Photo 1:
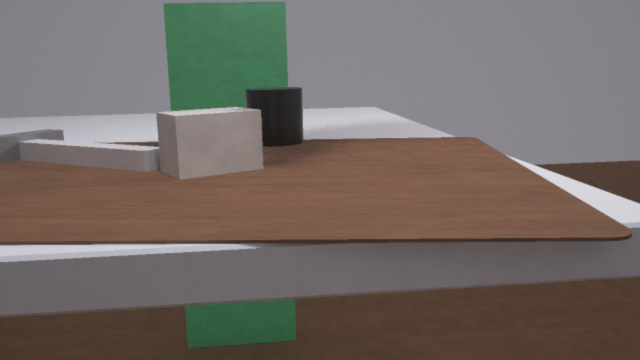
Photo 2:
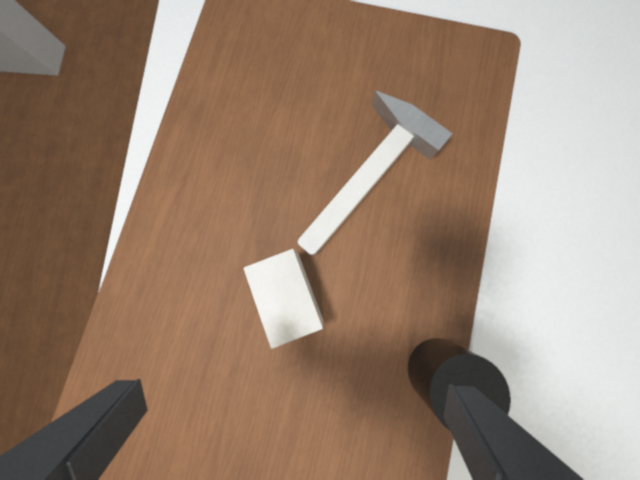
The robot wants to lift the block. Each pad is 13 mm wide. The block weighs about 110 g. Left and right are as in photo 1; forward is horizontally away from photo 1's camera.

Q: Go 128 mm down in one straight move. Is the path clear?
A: Yes
